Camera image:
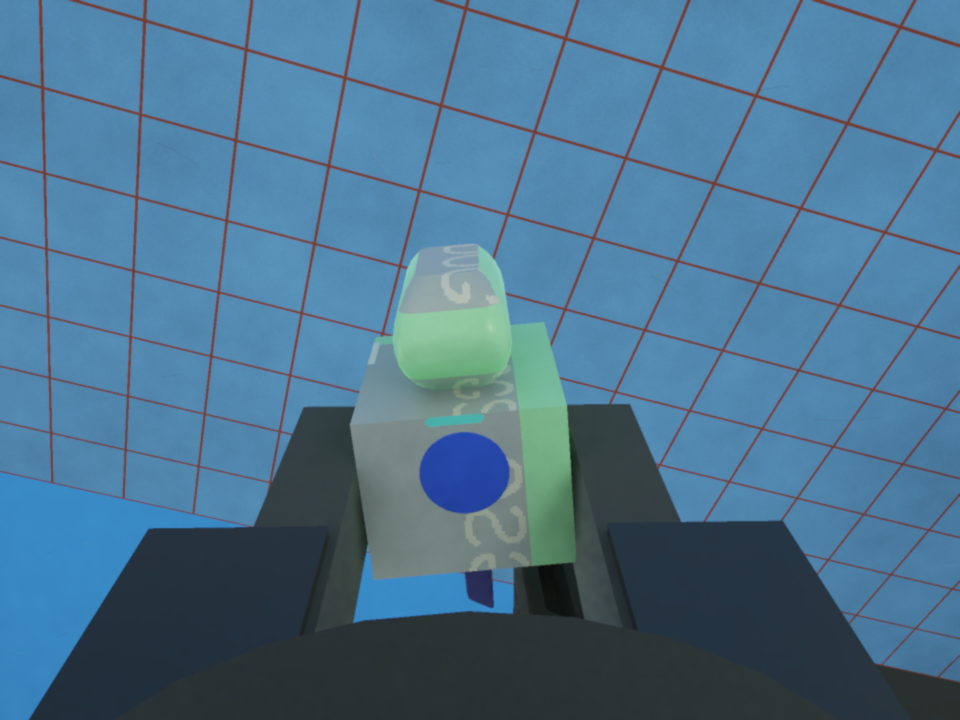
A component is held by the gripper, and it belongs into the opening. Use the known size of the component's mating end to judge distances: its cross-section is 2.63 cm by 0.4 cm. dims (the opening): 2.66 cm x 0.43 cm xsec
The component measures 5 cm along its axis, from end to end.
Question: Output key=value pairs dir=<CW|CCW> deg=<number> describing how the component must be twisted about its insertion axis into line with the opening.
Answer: dir=CCW deg=2

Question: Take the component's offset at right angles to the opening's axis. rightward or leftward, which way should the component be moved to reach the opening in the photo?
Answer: rightward

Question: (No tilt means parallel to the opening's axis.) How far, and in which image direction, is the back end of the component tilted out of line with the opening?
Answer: 5° to the left

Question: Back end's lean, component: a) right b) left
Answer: b

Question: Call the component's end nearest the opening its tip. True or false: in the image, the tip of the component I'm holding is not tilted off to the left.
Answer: True

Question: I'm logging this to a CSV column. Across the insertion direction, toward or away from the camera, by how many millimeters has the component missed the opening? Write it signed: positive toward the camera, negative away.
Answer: 0.7
